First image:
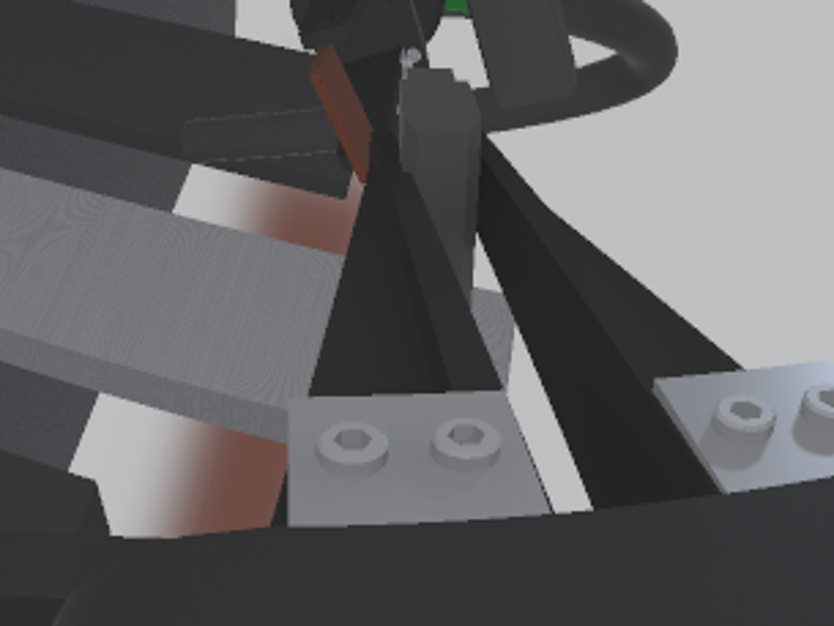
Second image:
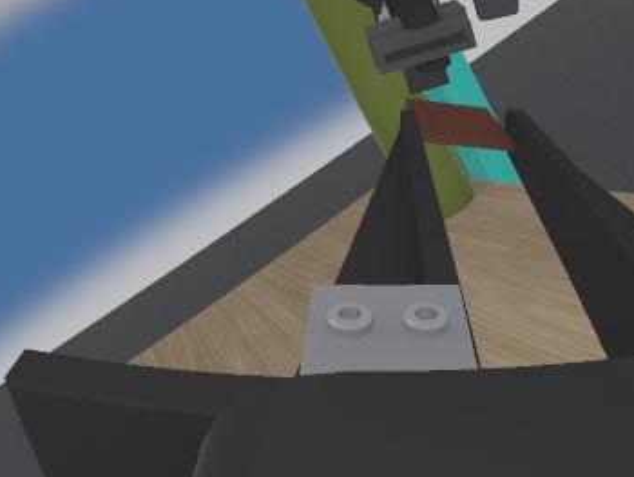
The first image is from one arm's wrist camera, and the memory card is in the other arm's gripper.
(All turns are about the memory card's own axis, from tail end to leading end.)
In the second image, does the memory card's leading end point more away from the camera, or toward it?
Away
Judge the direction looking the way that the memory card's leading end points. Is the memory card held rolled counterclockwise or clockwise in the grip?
Clockwise
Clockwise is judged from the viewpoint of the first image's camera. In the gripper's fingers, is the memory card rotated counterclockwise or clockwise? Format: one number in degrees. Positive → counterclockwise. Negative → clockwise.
+8
